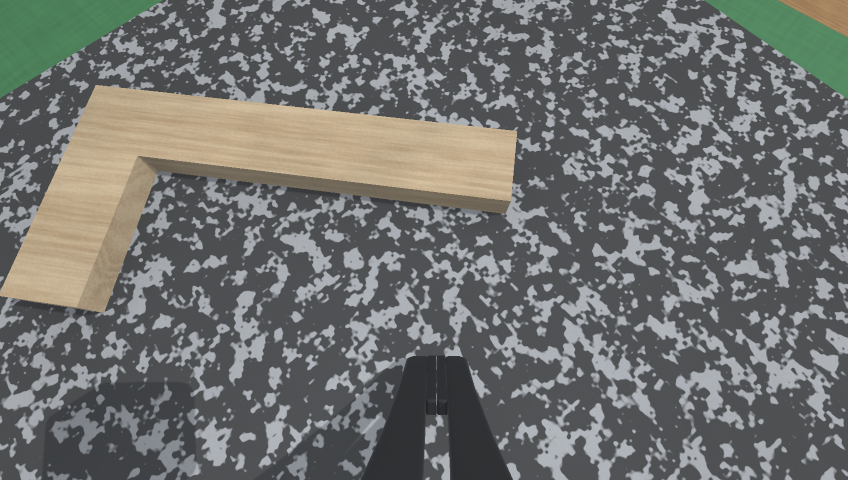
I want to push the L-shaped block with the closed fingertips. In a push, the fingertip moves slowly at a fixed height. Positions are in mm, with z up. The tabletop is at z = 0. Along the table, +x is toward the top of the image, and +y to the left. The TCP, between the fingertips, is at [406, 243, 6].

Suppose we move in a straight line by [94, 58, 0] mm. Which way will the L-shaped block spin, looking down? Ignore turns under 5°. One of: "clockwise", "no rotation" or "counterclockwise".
counterclockwise

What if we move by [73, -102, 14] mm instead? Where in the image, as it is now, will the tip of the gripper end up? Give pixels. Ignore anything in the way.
[760, 116]

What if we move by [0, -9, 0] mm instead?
[466, 361]
